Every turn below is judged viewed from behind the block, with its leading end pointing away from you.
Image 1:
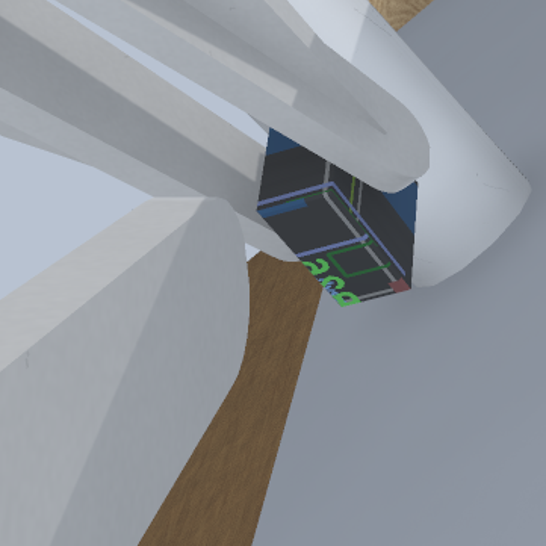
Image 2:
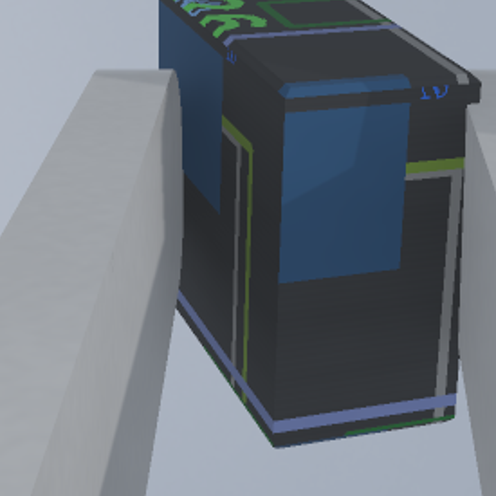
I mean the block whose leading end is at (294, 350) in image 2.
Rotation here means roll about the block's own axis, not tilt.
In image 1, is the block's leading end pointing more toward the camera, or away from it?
toward
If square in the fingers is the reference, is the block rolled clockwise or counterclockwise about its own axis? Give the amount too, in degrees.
counterclockwise, 21.1°
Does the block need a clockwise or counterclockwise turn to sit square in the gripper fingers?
clockwise
